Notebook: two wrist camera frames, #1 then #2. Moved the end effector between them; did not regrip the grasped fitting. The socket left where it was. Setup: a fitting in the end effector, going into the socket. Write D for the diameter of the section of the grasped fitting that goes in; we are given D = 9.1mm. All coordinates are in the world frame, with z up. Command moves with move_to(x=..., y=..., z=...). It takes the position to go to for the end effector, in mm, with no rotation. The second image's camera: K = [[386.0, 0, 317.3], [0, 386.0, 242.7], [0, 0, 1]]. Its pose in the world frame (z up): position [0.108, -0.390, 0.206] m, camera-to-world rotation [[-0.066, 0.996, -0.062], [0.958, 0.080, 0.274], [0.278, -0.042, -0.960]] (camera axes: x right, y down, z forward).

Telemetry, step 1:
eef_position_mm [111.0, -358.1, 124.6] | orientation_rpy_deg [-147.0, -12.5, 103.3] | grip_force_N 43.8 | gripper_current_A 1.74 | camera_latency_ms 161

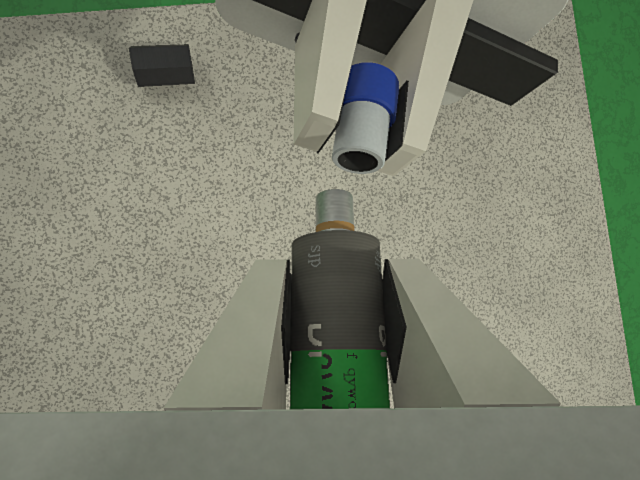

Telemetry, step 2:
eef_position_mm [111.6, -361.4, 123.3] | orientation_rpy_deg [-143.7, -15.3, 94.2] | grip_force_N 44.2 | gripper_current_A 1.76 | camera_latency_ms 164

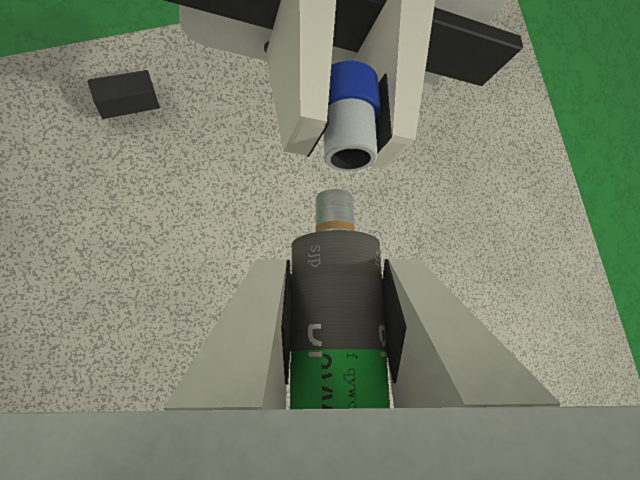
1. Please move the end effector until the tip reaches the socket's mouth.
move_to(x=100.8, y=-356.5, z=119.7)
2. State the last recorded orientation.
[-143.7, -15.3, 94.2]
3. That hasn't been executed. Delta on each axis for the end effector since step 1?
[0.6, -3.3, -1.3]
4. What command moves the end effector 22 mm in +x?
move_to(x=133.6, y=-361.4, z=123.3)
